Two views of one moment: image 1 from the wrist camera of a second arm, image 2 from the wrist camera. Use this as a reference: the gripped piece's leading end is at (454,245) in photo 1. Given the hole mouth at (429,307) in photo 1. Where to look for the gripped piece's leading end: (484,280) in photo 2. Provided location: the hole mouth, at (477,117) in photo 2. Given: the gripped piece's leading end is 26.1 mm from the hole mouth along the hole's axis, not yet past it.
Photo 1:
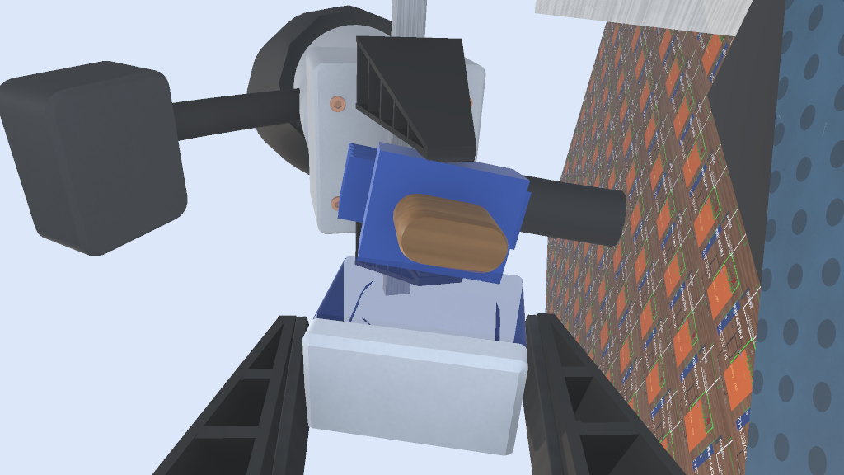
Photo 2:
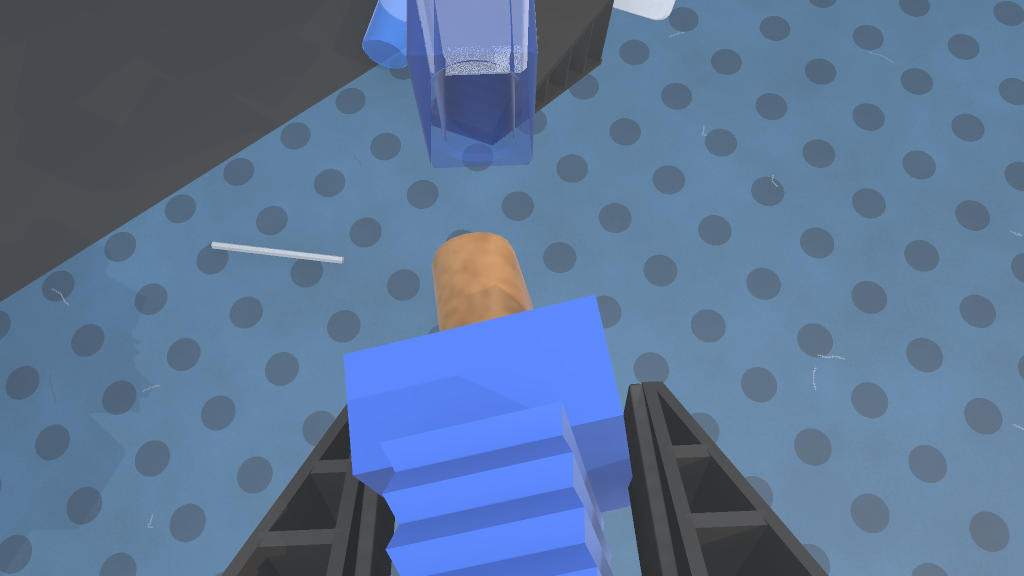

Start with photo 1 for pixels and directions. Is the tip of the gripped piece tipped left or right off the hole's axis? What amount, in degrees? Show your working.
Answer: Tip at (454,245)
50 mm back along its center line: (427,187)
If it were straight, that would be at (467,171)
The difference has a component of 36.5 px left
At about 3.3 px/mm, that's 36.5 / 3.3 = 11.1 mm
Its tail end leans asin(11.1 / 50) = 13° that way, so its tip points right
=> Right, 13°

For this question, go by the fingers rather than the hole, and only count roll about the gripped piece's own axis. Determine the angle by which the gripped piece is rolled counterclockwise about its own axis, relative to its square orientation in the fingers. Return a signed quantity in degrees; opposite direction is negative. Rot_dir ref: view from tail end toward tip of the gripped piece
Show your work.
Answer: Across its tip, its midline runs from (402,236) to (505,254)
Square in the fingers, that would run from (401,245) to (507,245)
So it's rolled about 10° counterclockwise
=> +10

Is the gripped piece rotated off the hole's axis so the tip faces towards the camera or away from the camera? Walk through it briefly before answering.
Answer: Tip at (454,245)
50 mm back along its center line: (427,187)
If it were straight, that would be at (467,171)
The difference has a component of 21.8 px away from the camera
At about 3.1 px/mm, that's 21.8 / 3.1 = 7.0 mm
Its tail end leans asin(7.0 / 50) = 8° that way, so its tip points towards the camera
=> Towards

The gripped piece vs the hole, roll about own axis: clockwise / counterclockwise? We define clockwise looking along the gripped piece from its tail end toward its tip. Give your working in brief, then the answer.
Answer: Across its tip, its midline runs from (402,236) to (505,254)
Matched to the hole, that would run from (401,244) to (507,246)
So it's rolled about 9° counterclockwise
=> Counterclockwise

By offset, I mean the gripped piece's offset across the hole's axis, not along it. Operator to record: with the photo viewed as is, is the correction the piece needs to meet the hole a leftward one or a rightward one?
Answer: Leftward
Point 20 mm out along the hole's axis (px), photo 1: (440,256)
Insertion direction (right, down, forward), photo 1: [-0.13, 0.44, -0.89]
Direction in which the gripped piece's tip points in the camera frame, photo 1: [0.11, 0.34, -0.93]
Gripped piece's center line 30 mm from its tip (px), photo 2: (517,480)
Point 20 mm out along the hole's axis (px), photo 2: (480,235)
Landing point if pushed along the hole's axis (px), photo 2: (479,126)
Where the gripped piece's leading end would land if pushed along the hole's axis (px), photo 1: (443,310)

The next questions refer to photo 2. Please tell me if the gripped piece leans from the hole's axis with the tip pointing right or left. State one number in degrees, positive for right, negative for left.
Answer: -6

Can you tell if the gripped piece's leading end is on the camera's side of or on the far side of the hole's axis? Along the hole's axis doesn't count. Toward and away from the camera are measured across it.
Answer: Far side
